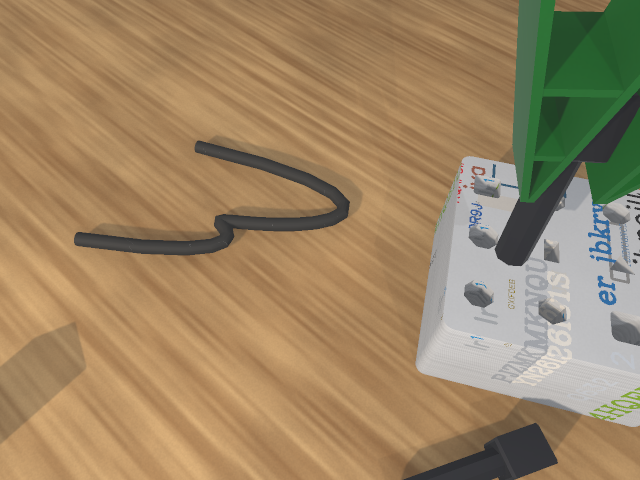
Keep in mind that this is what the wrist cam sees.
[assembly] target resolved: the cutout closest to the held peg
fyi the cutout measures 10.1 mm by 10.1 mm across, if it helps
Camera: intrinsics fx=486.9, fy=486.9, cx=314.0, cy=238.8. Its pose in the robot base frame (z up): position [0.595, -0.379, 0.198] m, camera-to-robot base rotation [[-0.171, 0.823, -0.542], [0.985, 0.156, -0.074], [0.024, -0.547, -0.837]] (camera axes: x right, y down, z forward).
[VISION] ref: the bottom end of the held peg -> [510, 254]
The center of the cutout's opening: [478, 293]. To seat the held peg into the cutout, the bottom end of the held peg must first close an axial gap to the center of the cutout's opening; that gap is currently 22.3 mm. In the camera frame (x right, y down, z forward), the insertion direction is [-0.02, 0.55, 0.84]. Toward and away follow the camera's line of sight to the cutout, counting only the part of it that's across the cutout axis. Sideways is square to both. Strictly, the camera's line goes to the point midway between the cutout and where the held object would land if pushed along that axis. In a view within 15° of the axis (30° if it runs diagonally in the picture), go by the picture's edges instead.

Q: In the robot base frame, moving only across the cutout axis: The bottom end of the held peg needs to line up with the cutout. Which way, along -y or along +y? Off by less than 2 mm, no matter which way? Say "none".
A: -y
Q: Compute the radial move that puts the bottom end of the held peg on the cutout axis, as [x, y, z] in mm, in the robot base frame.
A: [3.0, -3.1, 0.0]
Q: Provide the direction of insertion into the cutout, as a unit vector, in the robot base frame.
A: [0.00, 0.00, -1.00]
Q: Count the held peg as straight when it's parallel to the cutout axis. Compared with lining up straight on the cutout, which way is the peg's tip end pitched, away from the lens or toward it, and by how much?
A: Toward the lens, 11°
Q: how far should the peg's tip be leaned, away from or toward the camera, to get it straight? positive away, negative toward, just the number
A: +11°
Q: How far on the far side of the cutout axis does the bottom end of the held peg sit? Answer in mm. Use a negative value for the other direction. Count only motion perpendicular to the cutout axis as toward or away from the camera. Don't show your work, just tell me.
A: +4.1
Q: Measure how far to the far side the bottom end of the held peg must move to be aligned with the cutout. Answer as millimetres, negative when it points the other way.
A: -4.1
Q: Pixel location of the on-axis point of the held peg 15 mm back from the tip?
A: [528, 219]
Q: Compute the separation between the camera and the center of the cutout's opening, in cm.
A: 18.0 cm
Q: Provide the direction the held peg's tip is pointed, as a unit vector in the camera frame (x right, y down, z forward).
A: [-0.06, 0.70, 0.71]
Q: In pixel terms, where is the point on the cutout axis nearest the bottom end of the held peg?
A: [501, 261]
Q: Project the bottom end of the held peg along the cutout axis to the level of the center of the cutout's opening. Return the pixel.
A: [487, 287]
